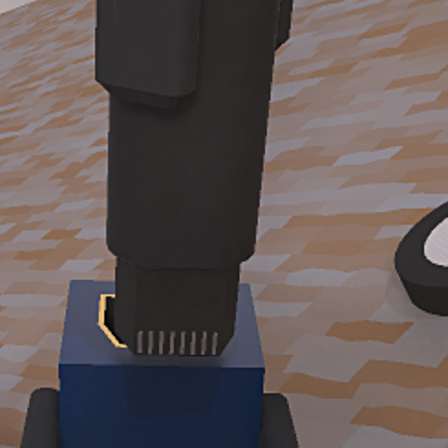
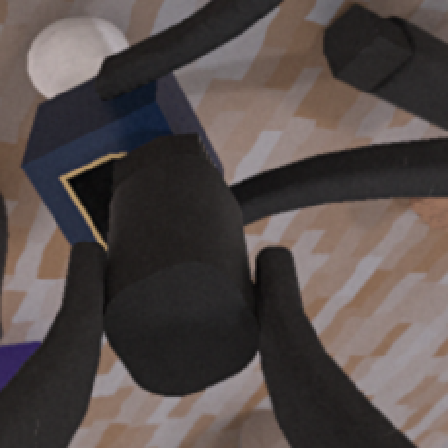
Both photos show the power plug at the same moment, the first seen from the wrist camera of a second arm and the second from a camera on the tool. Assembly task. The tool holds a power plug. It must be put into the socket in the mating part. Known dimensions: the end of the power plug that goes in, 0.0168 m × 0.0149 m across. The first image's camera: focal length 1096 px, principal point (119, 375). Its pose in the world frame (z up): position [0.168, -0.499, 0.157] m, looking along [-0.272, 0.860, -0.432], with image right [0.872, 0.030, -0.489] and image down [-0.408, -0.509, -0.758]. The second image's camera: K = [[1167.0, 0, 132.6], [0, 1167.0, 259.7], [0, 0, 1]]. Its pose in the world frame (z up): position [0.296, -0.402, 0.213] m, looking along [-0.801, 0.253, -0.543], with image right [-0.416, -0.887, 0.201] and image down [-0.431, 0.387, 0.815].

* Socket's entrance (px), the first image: (160, 320)
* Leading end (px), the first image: (173, 329)
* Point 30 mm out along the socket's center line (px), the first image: (167, 128)
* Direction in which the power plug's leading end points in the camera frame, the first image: [-0.03, 0.84, 0.54]
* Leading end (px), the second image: (174, 178)
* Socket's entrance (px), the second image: (126, 200)
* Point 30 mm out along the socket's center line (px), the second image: (118, 283)
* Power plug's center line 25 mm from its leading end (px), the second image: (177, 243)
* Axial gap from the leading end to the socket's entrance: 4.3 mm
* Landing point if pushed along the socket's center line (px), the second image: (174, 168)
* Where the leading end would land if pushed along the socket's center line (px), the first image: (172, 355)
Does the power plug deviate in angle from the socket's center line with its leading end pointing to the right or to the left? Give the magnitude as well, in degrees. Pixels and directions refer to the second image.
1° left
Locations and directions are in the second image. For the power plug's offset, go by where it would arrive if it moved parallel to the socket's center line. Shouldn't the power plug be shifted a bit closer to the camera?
No
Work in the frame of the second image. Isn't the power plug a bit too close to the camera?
Yes
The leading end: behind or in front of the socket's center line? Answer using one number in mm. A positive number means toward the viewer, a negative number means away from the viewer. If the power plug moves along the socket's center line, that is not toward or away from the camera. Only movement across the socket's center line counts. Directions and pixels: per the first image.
10.7
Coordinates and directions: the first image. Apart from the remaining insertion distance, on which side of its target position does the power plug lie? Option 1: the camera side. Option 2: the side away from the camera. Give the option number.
1
